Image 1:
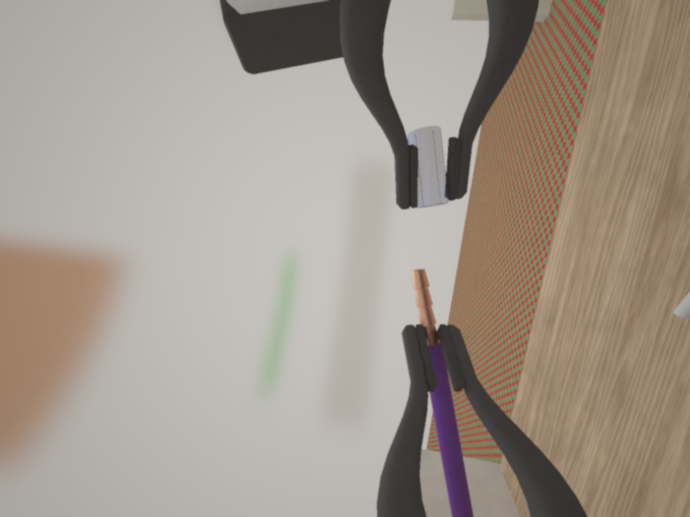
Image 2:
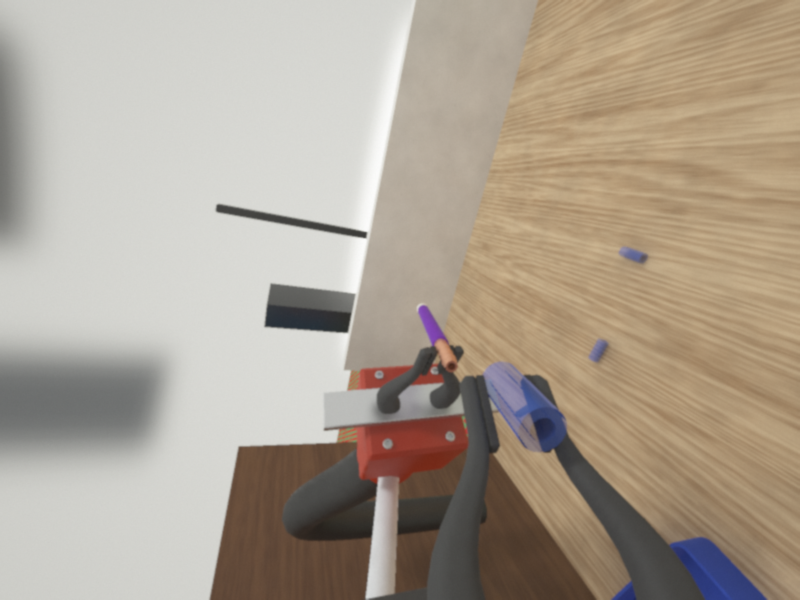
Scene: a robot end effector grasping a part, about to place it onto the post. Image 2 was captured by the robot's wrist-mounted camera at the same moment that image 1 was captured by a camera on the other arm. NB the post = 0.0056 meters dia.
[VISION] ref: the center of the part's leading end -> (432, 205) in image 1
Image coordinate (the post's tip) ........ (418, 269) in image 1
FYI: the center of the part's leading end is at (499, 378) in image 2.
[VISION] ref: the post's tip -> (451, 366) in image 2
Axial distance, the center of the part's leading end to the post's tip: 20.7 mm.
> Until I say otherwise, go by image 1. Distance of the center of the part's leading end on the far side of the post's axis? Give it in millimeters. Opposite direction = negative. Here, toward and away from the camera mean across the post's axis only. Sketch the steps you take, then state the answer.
Image 1: leading end at (432, 205), post at (418, 269)
Image 2: leading end at (499, 378), post at (451, 366)
Let g be the gap along the axis, d the offset away from image 1's camera, and s the offset to the right in image 1
s ≈ 8.2 mm
In image 1 it looks 21.3 mm out along the axis: 0.99 g + 0.1 d = 21.3
In image 2 it looks 10.8 mm across the axis (right is positive): 0.71 d + 0.7 s = 10.8
Solving: g = 20.8 mm, d = 7.1 mm
So: 7.1

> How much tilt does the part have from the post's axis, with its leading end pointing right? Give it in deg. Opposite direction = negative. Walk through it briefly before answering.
Leading end at (432, 205)
20 mm back along its center line: (425, 147)
If it were straight, that would be at (421, 148)
The difference has a component of 3.8 px right
At about 3.06 px/mm, that's 3.8 / 3.06 = 1.2 mm
Its rear end leans asin(1.2 / 20) = 3° that way, so its leading end points left
So: -3

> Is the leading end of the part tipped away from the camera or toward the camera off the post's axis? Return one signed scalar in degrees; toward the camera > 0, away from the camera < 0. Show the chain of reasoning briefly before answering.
If it were straight, the part would be seen about 96° from end-on
It's seen about 94° from end-on
Its rear end leans 96 - 94 = 2° toward the camera, so its leading end points away from the camera
So: -2
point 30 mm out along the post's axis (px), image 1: (402, 181)
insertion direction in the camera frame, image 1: [0.18, 0.98, 0.02]
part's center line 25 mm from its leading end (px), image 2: (542, 429)
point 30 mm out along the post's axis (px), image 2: (473, 408)
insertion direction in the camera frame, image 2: [-0.04, -0.17, 0.98]
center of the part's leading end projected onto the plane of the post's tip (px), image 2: (480, 355)
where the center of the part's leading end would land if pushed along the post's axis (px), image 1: (442, 263)

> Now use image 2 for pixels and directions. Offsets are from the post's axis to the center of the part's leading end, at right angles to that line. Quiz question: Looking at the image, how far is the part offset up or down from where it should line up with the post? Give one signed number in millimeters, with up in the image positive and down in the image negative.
+4.1 mm
